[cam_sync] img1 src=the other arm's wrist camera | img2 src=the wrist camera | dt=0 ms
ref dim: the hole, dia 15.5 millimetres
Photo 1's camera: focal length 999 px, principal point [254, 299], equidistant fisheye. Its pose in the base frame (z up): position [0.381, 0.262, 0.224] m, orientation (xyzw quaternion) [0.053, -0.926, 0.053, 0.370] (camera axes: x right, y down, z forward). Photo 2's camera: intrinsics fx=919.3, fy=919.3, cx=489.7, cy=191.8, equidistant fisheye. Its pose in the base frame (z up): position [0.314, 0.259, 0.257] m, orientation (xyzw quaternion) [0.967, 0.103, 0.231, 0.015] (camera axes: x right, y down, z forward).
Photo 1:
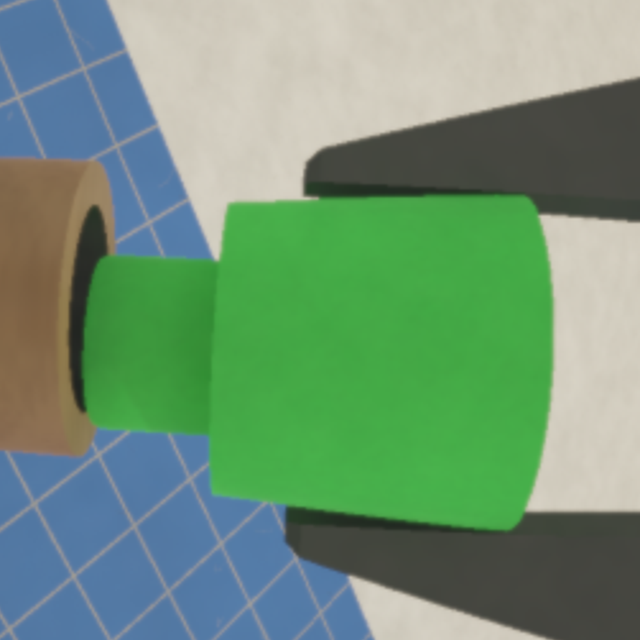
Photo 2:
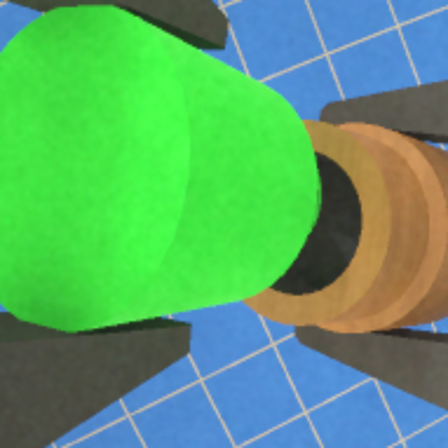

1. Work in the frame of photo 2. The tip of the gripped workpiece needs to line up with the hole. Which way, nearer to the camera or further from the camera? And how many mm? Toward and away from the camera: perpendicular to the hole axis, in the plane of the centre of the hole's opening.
3.8 mm nearer
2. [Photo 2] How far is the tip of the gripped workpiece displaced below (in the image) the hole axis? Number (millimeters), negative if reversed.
-2.3
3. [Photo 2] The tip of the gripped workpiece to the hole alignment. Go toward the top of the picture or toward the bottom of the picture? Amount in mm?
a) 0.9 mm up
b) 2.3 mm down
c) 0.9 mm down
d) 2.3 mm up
b
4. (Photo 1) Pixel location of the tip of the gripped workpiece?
[99, 341]
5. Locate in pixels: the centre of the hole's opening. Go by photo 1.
[90, 308]
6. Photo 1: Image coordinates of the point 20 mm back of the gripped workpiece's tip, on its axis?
[356, 355]
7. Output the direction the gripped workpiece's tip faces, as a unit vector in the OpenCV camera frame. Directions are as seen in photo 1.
[-1.00, -0.05, 0.02]
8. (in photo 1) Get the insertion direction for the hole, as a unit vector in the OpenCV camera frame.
[-1.00, -0.06, 0.02]
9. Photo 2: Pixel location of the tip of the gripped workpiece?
[269, 196]
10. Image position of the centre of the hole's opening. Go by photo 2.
[296, 222]
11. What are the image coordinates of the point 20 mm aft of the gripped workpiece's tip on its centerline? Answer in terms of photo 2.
[153, 179]
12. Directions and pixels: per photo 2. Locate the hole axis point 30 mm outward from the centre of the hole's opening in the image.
[108, 200]
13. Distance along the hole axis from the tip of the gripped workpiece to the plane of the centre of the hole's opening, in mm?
0.2 mm
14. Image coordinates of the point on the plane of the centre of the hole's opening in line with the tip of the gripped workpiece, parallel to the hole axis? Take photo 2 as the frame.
[270, 196]
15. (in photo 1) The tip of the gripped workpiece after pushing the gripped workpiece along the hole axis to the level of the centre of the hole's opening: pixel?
[97, 341]
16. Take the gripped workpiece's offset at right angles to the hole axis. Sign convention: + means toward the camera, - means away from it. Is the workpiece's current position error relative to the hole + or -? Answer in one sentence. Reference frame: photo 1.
The error is -.
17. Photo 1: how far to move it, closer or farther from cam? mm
closer, 3.7 mm
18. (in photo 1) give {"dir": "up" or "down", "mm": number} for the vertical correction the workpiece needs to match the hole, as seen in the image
{"dir": "up", "mm": 2.4}
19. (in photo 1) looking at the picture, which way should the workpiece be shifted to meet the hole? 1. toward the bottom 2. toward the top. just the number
2
